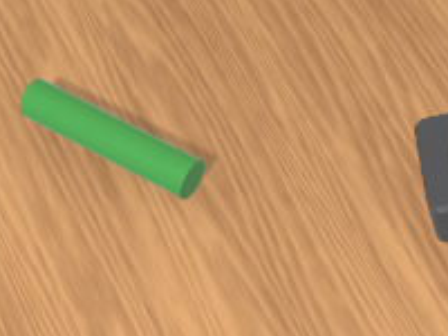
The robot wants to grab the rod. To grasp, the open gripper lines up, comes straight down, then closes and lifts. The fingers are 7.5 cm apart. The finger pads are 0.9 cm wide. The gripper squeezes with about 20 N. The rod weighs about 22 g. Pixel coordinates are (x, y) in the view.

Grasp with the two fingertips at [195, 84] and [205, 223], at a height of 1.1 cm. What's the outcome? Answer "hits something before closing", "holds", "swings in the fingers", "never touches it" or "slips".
slips
